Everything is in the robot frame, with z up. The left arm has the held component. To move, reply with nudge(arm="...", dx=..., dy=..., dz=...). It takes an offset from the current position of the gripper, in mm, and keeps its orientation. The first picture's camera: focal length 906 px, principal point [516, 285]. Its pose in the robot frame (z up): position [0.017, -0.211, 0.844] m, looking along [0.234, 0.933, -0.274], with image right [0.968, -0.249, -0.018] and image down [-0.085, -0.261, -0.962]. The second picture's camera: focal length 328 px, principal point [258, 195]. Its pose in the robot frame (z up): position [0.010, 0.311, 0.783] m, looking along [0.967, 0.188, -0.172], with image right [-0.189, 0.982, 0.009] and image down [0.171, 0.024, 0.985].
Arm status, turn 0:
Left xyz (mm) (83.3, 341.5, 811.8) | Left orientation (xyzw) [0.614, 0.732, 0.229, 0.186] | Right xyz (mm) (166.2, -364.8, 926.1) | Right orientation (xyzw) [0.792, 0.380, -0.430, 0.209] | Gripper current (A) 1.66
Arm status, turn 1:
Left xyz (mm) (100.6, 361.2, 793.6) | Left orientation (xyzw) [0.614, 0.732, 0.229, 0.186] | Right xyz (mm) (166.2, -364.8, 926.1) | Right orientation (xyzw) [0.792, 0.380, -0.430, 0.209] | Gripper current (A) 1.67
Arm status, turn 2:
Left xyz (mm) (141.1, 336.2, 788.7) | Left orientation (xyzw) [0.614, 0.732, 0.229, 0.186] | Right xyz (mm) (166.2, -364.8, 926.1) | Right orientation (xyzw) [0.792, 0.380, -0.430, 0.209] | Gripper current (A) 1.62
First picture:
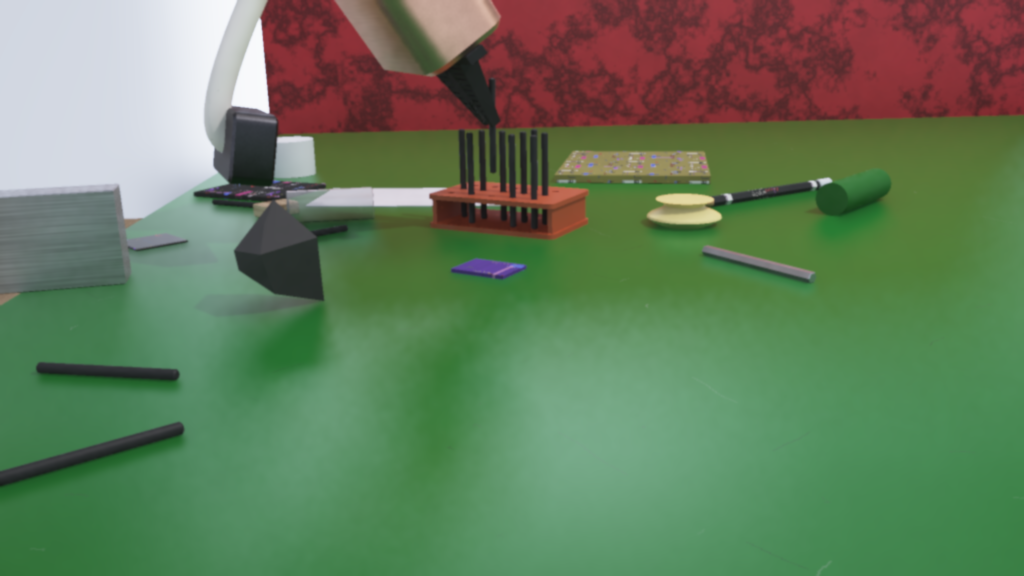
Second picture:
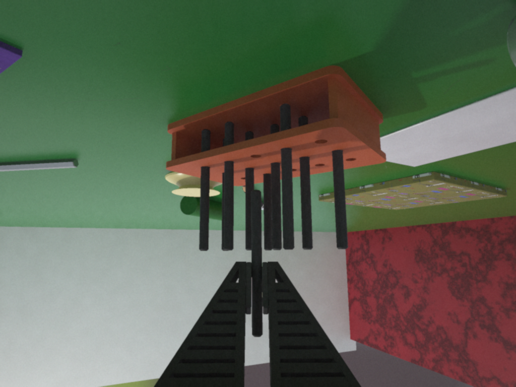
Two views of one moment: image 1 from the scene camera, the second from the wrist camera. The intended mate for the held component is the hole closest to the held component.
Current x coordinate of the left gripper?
141.1

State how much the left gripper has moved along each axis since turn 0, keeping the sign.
(57.8, -5.3, -23.1)
